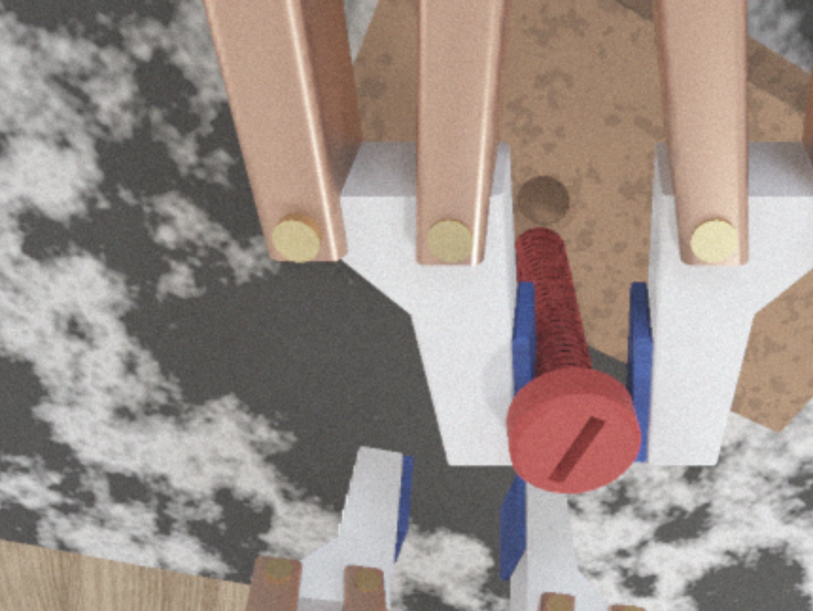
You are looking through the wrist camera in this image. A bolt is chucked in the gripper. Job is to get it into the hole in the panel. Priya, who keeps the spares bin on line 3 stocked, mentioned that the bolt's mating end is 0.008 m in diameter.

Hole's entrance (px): (543, 203)
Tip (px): (538, 249)
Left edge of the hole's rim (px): (516, 201)
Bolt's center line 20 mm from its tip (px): (553, 326)
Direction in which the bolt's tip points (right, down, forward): [-0.13, -0.67, 0.73]
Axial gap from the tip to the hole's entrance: 31.9 mm
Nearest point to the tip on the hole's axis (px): (536, 301)
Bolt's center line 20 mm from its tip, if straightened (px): (533, 326)
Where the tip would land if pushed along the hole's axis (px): (545, 155)

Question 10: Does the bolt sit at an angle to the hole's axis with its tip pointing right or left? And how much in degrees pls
7 degrees left

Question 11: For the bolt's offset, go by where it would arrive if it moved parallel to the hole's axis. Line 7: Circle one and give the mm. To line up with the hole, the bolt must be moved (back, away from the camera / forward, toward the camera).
Back, away from the camera, 8.9 mm

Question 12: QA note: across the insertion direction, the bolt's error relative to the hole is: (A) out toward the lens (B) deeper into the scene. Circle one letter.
A
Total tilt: 7 degrees
